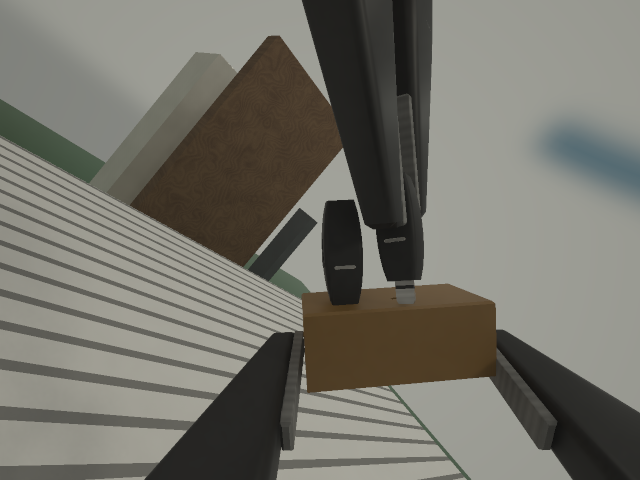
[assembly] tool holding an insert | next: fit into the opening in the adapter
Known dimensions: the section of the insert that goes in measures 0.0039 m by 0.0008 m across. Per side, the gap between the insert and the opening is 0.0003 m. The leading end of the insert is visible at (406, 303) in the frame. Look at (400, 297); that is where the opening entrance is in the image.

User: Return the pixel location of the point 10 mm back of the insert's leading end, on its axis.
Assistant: (402, 256)

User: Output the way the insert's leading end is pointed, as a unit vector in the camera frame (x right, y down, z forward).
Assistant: [0.05, 0.99, -0.15]

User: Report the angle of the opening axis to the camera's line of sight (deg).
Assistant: 76°

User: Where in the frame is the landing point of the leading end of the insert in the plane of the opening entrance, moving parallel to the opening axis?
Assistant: (406, 305)

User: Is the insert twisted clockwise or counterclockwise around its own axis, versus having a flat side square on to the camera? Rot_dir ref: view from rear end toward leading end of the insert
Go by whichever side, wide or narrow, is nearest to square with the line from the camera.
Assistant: Clockwise

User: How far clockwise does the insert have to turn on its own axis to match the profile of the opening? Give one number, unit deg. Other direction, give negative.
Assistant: -36

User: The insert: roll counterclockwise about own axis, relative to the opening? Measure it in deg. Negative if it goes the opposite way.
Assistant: -36

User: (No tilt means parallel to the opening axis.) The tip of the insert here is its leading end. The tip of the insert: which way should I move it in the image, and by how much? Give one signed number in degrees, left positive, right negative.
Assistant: 3°

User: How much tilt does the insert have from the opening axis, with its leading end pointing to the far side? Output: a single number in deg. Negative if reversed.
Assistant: -11

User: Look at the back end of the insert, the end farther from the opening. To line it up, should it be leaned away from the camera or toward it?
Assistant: Toward it

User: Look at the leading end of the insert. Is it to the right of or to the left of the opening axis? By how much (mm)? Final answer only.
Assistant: Right, 1.2 mm

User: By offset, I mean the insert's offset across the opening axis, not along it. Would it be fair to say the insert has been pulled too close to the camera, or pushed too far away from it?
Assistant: pulled

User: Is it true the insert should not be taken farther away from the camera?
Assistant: No
